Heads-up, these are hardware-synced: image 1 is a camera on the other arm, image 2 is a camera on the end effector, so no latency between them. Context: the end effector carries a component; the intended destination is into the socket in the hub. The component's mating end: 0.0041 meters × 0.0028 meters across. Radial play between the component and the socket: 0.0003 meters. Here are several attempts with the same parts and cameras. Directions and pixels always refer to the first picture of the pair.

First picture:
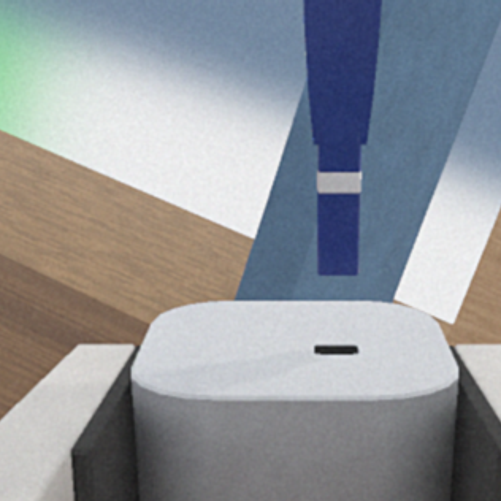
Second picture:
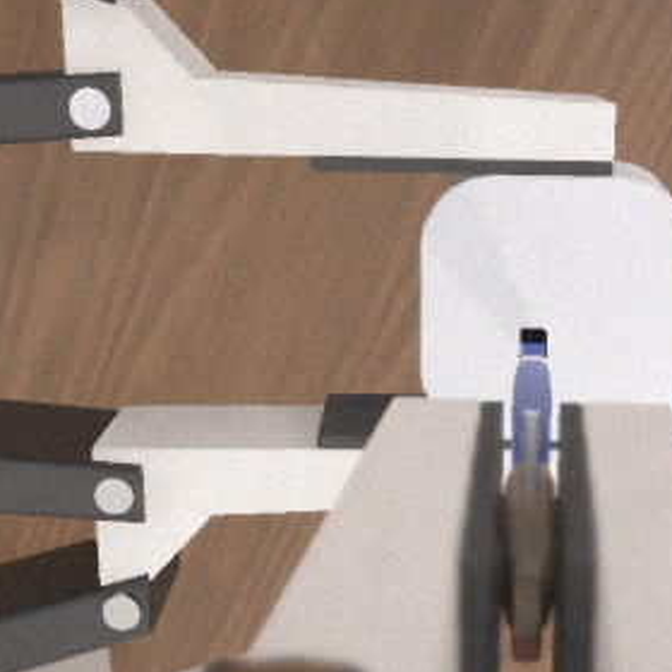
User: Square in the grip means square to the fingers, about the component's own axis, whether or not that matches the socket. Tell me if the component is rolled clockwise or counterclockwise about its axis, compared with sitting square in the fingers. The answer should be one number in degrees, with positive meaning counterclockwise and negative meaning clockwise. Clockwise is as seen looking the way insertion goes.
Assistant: 0
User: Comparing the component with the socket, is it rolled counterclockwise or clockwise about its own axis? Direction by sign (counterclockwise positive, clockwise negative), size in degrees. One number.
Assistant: 0
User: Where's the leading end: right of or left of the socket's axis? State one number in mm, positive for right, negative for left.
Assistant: 0.0
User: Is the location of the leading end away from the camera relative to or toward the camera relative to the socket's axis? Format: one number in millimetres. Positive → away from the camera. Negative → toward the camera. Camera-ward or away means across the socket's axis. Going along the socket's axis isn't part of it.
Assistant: 0.0
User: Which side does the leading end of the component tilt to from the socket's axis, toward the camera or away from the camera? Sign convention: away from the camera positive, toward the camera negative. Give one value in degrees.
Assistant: 0
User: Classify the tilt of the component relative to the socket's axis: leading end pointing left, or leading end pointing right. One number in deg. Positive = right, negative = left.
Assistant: 0
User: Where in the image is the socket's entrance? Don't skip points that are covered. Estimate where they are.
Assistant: (336, 349)
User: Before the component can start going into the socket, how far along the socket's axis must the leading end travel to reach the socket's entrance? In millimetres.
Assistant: 8.0 mm

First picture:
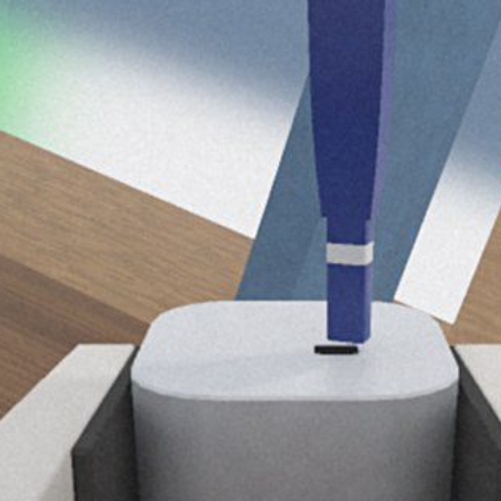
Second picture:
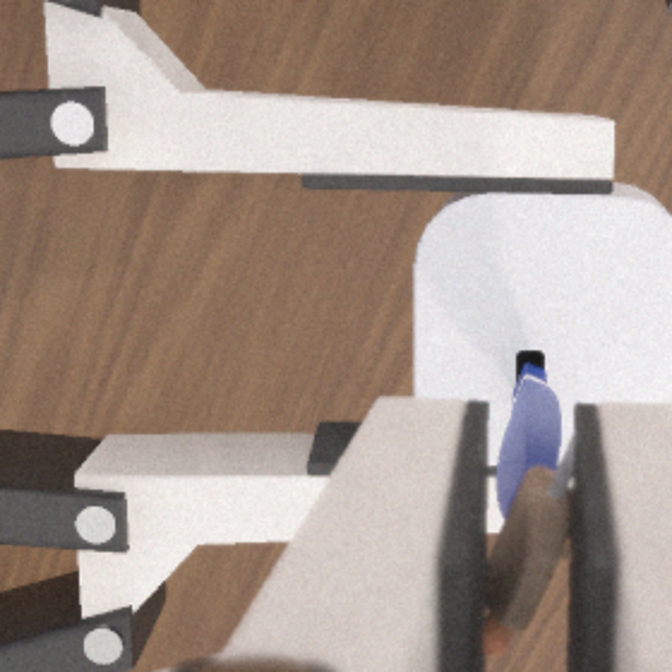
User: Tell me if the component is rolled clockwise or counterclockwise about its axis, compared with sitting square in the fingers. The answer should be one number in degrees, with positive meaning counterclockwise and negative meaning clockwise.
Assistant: -22
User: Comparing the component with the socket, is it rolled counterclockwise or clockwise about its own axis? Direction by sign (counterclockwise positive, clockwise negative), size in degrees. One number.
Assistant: -22
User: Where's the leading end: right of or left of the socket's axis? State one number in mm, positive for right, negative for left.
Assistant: 1.2
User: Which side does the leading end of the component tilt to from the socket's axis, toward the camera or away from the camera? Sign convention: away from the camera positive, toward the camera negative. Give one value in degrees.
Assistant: 0
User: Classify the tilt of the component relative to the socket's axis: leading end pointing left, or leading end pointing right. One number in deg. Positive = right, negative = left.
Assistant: 0
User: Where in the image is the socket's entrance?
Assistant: (336, 349)
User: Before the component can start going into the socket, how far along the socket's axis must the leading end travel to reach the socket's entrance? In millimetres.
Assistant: 1.1 mm

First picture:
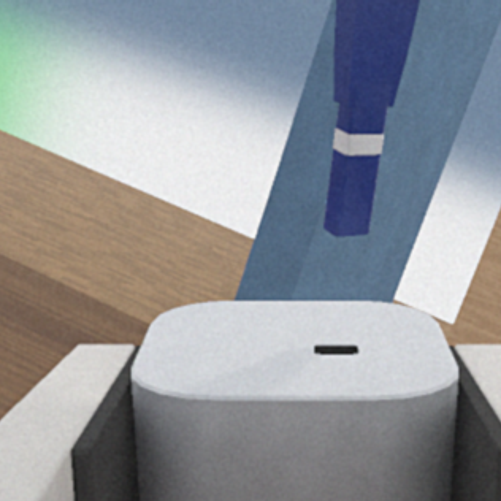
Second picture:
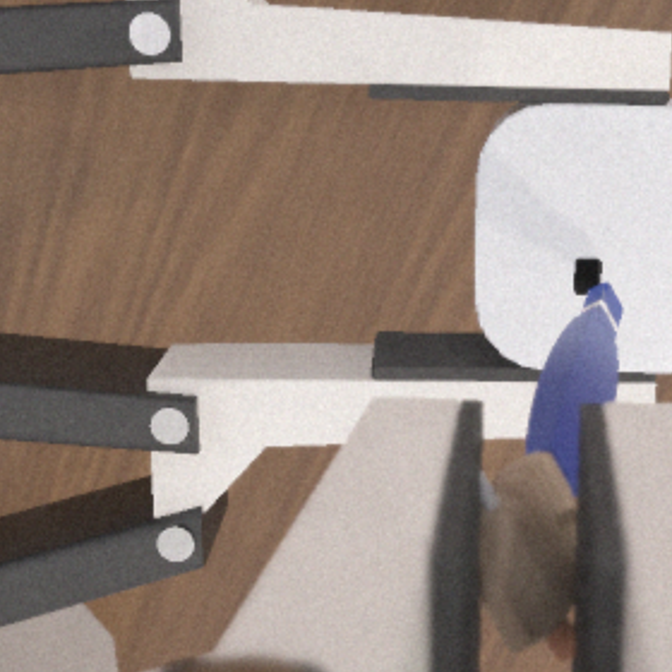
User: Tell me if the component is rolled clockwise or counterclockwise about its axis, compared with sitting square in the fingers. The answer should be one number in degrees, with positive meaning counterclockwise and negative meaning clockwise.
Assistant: 30
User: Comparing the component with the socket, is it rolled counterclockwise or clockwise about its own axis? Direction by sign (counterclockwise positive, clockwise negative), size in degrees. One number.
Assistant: 30
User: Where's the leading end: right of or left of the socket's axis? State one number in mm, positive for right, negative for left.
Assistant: 0.8
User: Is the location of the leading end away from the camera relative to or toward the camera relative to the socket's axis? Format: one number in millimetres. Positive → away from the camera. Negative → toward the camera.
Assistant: 1.8
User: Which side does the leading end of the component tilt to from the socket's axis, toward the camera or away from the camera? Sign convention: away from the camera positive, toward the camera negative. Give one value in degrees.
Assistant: 7
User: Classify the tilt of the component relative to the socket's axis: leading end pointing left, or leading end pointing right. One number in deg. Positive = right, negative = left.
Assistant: -7
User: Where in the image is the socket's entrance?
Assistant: (336, 349)
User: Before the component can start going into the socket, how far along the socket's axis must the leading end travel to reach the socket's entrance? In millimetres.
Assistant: 11.6 mm

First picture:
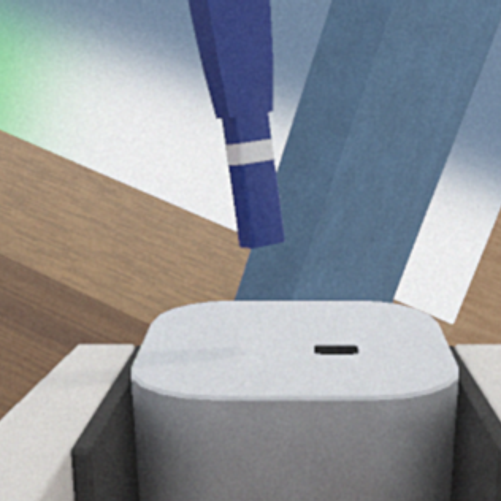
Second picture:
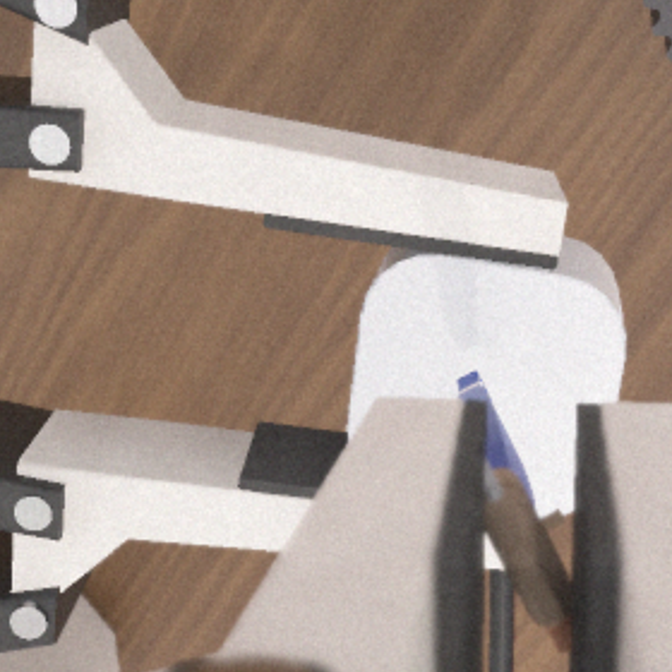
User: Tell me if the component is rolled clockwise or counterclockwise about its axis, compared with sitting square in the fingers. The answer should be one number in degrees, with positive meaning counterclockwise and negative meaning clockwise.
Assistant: 27
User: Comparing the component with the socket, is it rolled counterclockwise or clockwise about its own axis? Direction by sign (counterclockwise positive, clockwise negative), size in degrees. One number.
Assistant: 35
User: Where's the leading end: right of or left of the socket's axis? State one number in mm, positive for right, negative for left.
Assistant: -7.4
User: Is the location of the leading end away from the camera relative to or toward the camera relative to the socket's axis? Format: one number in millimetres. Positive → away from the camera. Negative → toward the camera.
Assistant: 1.3
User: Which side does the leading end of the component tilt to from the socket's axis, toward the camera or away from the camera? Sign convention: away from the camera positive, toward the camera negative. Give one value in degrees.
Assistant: -5
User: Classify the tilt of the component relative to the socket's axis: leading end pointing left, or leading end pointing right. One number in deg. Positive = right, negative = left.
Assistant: 7
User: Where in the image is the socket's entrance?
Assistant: (336, 349)
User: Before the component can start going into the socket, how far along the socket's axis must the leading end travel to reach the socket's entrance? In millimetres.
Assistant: 10.4 mm

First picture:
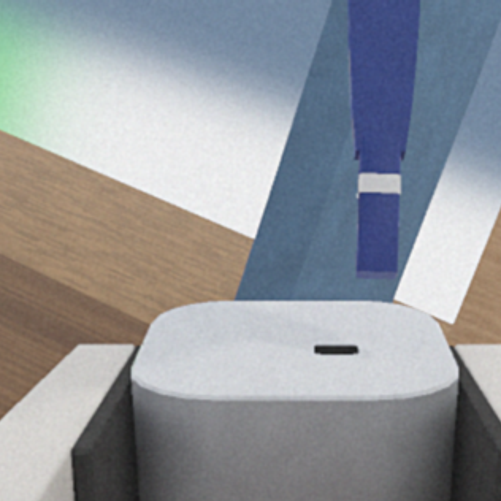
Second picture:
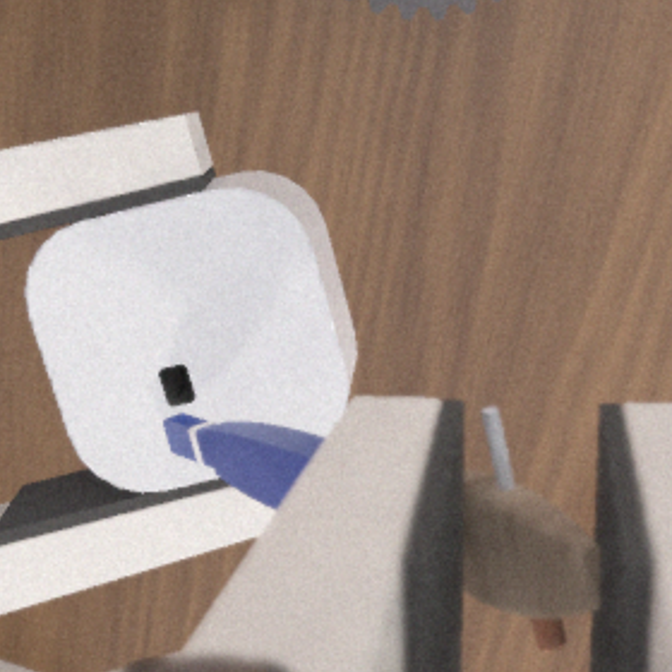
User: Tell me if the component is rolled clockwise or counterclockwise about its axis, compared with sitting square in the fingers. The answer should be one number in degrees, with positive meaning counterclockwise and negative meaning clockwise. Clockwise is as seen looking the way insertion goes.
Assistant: 15
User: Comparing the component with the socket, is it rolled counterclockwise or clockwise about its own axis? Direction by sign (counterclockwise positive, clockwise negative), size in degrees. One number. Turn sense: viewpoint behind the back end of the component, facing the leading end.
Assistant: -1
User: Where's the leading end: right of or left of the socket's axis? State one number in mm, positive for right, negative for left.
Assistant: 3.8
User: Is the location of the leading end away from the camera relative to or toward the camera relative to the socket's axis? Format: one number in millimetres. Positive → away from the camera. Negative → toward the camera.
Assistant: 0.3
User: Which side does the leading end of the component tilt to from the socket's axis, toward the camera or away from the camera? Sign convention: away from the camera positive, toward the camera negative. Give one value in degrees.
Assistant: -29
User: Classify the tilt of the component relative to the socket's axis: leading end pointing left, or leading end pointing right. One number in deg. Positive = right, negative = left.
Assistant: 0
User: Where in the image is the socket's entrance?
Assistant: (336, 349)
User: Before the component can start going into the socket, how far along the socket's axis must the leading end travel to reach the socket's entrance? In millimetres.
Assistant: 7.6 mm

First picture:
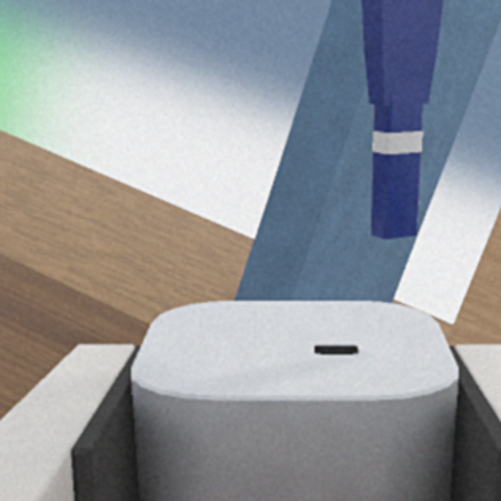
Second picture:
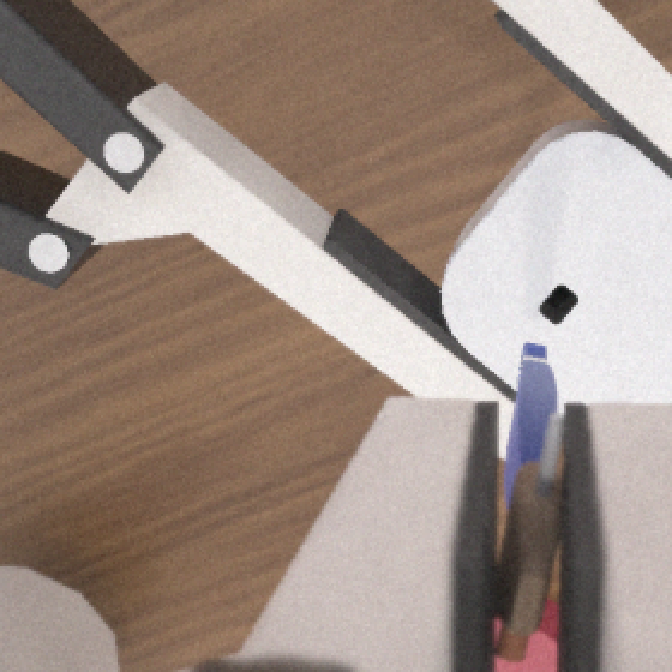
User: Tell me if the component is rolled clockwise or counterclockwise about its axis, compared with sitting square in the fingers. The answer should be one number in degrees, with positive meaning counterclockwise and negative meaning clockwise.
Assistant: -10
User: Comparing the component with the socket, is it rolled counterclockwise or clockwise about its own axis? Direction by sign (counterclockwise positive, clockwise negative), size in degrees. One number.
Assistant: 29
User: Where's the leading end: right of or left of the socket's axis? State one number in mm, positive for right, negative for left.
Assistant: 5.4
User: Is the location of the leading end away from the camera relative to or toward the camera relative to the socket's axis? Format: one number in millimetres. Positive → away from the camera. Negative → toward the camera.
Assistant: 0.9
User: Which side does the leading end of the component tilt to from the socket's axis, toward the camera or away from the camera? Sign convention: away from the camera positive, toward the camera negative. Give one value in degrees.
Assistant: 0
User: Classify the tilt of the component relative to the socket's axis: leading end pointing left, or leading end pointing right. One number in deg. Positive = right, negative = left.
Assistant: 0
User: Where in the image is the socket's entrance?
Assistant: (336, 349)
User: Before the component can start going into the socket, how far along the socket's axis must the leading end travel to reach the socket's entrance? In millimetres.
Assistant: 11.5 mm
